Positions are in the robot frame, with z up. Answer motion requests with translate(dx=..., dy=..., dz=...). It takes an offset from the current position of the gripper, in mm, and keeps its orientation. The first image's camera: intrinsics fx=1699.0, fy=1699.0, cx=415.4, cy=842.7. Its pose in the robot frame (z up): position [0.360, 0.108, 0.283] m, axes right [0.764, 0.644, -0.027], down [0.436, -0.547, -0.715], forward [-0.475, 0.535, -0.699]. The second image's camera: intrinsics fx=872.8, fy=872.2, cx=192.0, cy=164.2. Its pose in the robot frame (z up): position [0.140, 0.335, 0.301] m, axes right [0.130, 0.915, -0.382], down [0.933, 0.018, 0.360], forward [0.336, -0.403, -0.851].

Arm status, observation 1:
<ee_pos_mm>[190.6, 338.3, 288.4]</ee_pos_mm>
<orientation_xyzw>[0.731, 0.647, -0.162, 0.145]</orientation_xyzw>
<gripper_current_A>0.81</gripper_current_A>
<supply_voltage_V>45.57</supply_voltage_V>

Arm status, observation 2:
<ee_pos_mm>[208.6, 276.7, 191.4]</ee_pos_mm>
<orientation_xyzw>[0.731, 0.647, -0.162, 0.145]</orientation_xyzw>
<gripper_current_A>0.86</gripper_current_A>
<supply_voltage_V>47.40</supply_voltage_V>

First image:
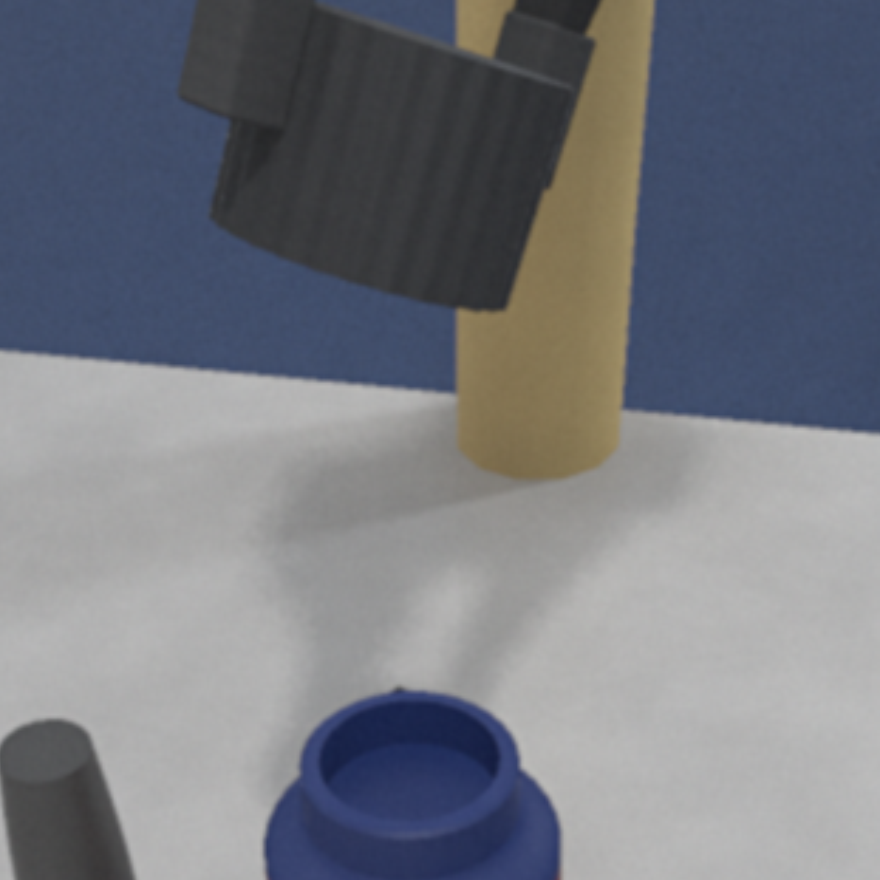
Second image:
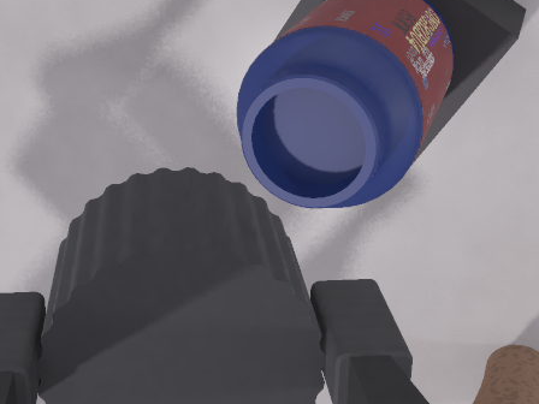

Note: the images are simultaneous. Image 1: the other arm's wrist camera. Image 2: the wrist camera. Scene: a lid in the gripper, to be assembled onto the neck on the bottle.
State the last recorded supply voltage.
47.40 V
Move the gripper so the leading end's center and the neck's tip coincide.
translate(dx=6.2, dy=-0.9, dz=-86.3)
